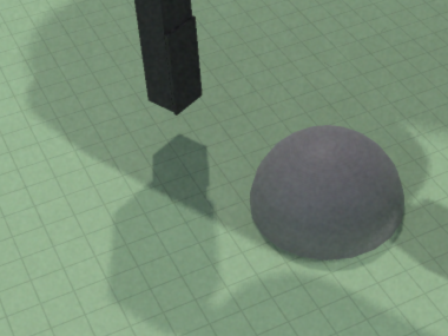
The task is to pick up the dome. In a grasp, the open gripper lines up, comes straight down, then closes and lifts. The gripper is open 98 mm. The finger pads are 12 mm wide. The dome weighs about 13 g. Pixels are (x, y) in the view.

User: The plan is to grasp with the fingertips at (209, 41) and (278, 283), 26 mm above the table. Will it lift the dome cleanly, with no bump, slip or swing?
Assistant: No.
